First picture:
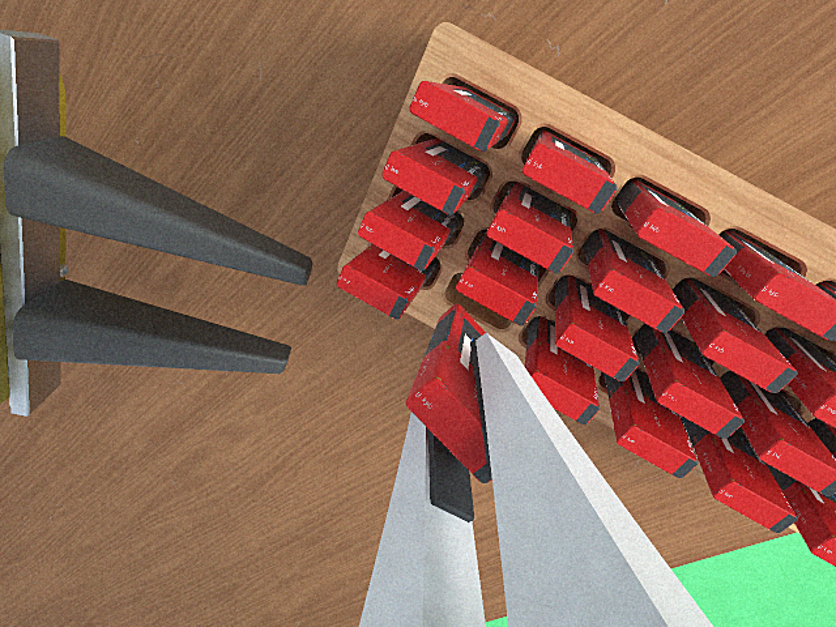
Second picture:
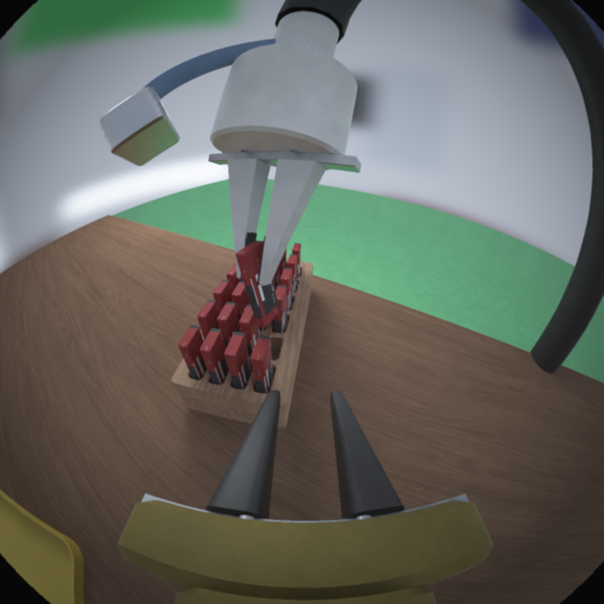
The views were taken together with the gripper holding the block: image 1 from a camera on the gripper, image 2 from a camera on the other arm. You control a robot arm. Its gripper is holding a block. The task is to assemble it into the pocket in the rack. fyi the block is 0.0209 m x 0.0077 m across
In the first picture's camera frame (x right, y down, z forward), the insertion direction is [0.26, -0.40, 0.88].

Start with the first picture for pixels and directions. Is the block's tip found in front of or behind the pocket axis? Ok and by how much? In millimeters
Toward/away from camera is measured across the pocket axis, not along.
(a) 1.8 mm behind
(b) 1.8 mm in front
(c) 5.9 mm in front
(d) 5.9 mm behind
b
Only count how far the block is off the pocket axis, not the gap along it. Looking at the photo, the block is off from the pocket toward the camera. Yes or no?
Yes
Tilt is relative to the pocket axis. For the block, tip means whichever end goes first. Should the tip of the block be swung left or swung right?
It should be swung right.
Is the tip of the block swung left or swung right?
It's swung left.
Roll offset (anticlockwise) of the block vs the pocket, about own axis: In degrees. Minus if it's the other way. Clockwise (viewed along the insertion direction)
-19
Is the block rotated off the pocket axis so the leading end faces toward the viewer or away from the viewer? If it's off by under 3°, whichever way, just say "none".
away
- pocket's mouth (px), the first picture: [481, 302]
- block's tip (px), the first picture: [472, 337]
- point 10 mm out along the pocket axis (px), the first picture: [476, 313]
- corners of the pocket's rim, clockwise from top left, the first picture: [456, 269], [522, 306], [504, 333], [440, 298]
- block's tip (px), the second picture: [268, 317]
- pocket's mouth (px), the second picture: [273, 347]
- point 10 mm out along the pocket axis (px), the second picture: [272, 338]
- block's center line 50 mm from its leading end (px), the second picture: [251, 253]
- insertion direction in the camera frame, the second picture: [-0.04, 0.81, 0.58]
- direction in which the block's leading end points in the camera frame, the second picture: [0.15, 0.83, 0.53]
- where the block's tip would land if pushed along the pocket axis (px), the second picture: [271, 346]
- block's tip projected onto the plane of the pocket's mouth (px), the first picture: [485, 298]
